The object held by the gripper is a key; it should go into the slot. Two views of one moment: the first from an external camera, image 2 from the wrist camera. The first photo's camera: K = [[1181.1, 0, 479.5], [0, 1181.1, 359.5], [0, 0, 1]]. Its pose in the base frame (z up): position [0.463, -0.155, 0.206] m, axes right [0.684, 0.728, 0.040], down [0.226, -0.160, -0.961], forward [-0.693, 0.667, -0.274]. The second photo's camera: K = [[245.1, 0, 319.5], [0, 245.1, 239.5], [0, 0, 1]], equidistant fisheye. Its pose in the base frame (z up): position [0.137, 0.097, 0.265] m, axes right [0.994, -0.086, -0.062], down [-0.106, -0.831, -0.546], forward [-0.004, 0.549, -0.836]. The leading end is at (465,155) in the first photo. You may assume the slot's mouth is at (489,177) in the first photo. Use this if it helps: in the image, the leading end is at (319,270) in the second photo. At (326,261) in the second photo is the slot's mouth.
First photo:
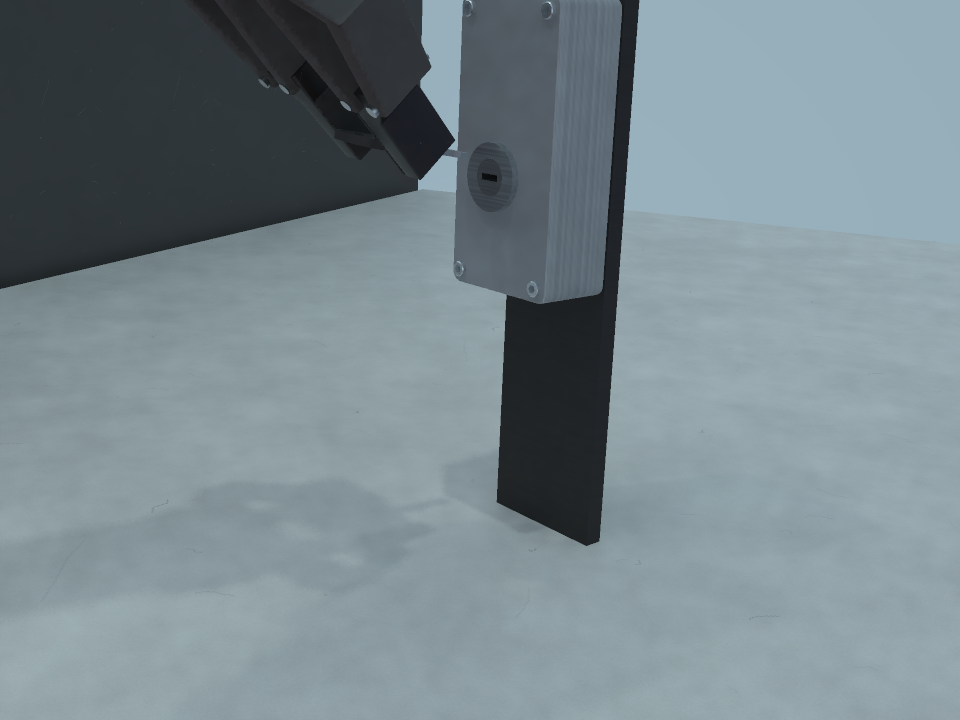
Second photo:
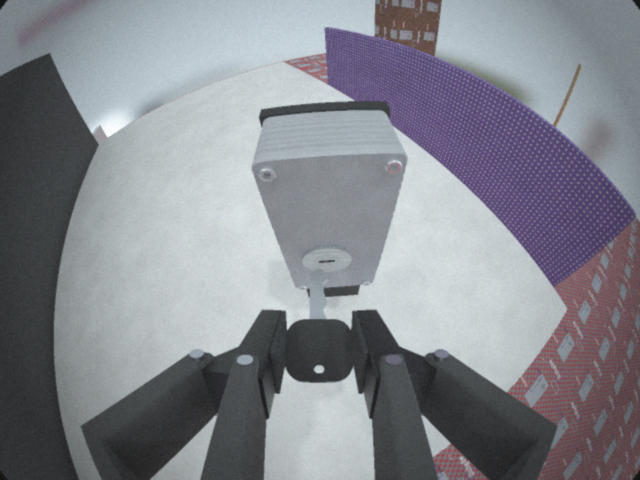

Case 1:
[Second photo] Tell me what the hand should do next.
Swing the key's back end 9° to the far side, pivoting on its leading end. Roll it 3° counterclockwise, as seen from its back end. Shift the key 4.2 mm right and 8.1 mm to the far side. Then guide it straight in.
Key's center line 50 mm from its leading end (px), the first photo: (354,138)
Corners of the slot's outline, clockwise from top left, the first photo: (482,172), (497,175), (496,182), (481,179)
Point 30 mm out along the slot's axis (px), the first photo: (427,181)
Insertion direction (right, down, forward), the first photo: [0.76, -0.15, 0.63]
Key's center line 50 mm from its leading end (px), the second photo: (319,373)
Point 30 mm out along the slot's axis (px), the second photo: (330,315)
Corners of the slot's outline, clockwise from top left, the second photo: (318,260), (335,259), (335,261), (318,262)
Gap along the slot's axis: 9.0 mm
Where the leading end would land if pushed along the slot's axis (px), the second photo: (318,254)
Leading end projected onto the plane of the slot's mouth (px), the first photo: (483,154)

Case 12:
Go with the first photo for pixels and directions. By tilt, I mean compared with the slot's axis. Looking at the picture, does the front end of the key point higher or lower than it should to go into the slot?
lower

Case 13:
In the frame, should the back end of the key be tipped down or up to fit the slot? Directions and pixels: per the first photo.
down
